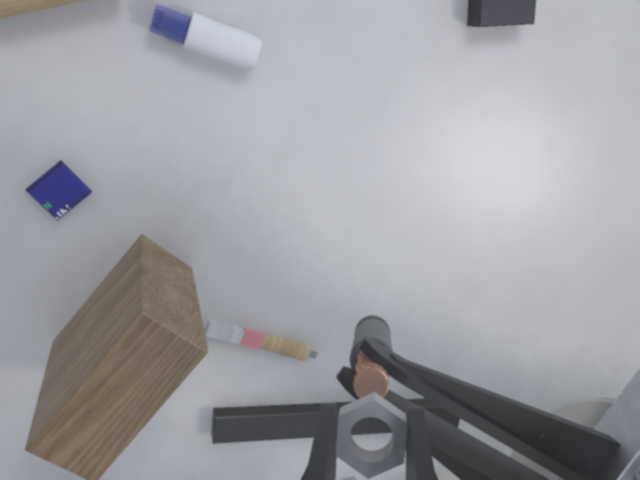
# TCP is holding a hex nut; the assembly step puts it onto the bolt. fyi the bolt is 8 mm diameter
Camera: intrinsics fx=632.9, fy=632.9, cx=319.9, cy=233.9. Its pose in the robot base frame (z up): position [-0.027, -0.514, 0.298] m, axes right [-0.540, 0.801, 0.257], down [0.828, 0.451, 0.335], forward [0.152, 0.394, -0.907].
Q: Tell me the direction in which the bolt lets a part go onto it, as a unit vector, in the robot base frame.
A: [0.12, 0.47, -0.88]
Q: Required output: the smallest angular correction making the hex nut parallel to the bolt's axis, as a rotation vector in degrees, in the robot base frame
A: [0, 0, 0]
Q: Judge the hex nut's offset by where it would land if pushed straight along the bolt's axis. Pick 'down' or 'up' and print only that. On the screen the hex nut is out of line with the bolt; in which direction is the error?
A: down
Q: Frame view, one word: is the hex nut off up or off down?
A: down
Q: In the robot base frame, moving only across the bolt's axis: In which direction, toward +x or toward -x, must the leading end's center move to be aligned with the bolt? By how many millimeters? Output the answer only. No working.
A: -x, 5 mm
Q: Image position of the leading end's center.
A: (371, 429)
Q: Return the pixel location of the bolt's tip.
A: (371, 384)
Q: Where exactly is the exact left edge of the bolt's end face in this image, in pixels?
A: (353, 384)
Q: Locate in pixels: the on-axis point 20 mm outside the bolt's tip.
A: (370, 408)
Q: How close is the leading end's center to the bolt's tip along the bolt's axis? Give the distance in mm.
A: Can't tell exactly from nearly end-on: about 6 to 21 mm. A look from the side would settle it.
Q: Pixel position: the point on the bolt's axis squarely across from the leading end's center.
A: (370, 400)
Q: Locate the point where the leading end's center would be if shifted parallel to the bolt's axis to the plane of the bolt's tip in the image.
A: (371, 410)
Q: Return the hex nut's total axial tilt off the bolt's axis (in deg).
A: 0 deg
